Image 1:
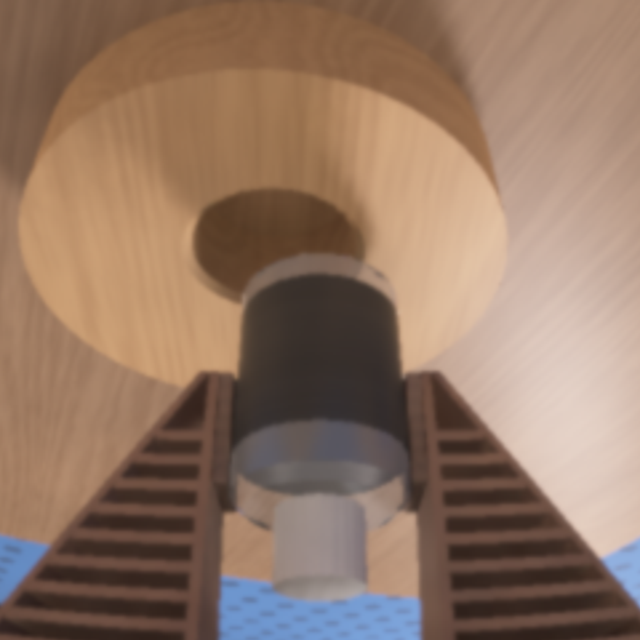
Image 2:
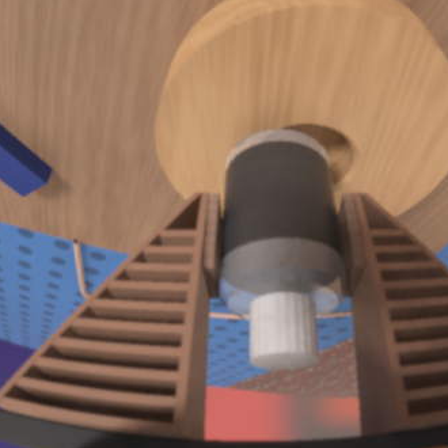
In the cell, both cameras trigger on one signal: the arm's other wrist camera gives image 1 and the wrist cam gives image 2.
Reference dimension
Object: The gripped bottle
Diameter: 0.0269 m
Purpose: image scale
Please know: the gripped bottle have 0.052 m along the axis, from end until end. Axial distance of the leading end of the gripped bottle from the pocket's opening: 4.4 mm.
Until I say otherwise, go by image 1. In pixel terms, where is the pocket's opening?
x=273, y=254
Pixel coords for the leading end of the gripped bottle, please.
x=319, y=296
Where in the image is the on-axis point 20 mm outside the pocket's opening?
x=269, y=349
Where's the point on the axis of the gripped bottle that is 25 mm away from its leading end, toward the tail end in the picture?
x=319, y=421
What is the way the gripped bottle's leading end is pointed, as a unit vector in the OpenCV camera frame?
[0.00, -0.78, 0.62]
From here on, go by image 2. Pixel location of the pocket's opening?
x=304, y=165
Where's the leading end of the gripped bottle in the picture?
x=277, y=162
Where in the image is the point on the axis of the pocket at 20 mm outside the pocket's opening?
x=309, y=223
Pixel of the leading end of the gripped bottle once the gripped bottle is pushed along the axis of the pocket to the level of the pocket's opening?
x=276, y=150
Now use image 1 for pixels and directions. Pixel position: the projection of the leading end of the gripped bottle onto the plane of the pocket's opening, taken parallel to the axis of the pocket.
x=319, y=276
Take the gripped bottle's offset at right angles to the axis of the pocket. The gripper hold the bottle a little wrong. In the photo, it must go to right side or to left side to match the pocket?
Left side
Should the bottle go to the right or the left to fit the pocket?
It should go to the left.
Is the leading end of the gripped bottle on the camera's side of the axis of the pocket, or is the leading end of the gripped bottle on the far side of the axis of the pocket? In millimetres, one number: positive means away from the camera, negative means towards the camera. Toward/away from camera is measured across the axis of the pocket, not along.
+6
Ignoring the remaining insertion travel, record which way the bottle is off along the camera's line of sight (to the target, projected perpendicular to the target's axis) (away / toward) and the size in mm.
Away, 6 mm
